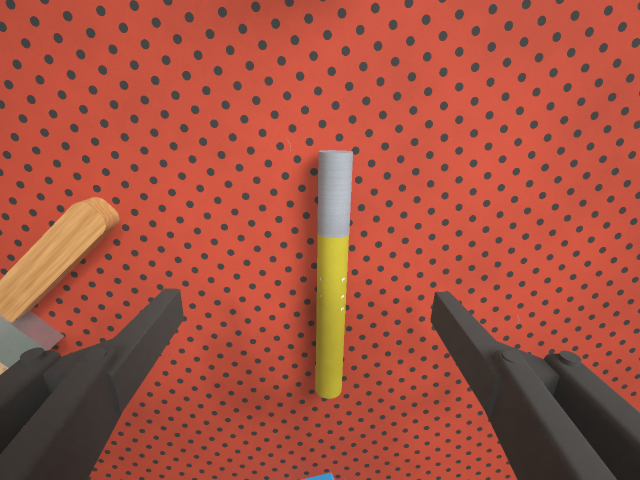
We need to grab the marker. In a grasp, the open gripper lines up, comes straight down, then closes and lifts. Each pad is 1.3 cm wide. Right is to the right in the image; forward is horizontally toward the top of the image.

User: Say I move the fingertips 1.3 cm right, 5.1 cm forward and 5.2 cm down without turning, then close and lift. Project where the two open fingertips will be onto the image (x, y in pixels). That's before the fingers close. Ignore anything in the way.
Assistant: (236, 149) and (434, 154)

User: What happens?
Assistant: It's held firmly, and lifts cleanly.
